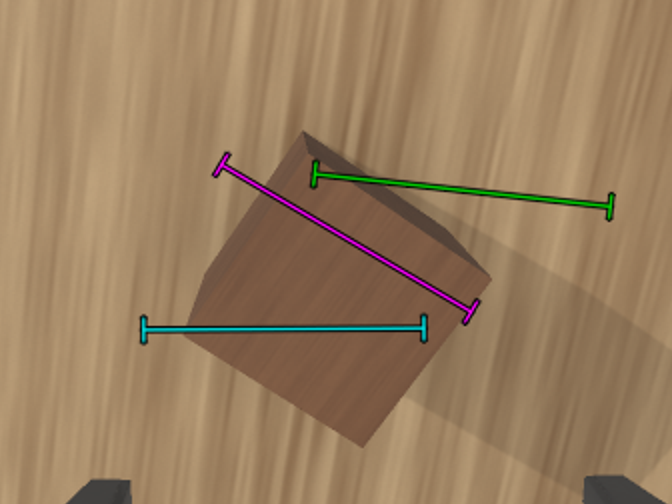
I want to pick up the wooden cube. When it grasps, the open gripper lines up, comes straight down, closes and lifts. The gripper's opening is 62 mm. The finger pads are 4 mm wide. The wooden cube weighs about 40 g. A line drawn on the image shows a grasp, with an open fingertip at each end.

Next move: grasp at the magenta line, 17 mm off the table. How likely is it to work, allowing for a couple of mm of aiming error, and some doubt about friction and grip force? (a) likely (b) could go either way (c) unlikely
a
